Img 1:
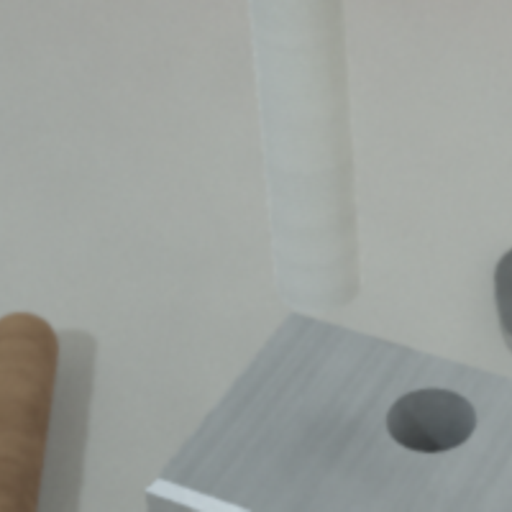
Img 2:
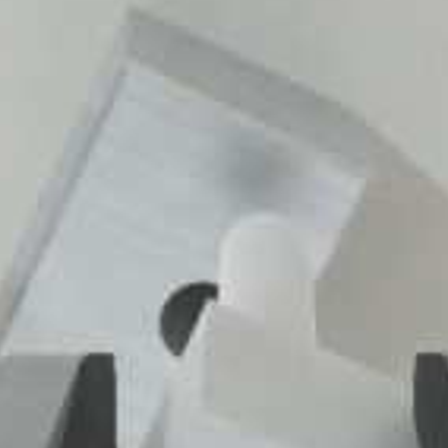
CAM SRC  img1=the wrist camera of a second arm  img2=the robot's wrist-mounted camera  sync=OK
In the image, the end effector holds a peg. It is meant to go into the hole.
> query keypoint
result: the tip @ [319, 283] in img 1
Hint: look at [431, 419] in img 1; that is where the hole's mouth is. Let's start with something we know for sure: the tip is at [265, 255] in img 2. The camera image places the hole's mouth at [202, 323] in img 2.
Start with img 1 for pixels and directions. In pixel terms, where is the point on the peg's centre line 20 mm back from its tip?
[307, 125]
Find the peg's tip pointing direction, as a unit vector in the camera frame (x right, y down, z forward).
[0.03, 0.86, 0.50]
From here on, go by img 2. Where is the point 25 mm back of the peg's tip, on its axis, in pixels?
[265, 329]
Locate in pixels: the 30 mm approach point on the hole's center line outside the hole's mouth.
[207, 419]
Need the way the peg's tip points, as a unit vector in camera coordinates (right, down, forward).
[0.00, -0.31, 0.95]
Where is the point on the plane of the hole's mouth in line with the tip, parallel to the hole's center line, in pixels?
[260, 222]
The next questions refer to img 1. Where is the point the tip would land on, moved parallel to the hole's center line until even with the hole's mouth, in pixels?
[325, 379]
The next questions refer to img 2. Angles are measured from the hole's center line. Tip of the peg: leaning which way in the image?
Right
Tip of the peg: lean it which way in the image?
Left
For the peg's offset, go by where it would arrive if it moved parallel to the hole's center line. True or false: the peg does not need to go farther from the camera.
False
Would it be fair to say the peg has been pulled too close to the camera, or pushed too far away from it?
pulled
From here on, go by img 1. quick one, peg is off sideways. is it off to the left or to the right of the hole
to the left
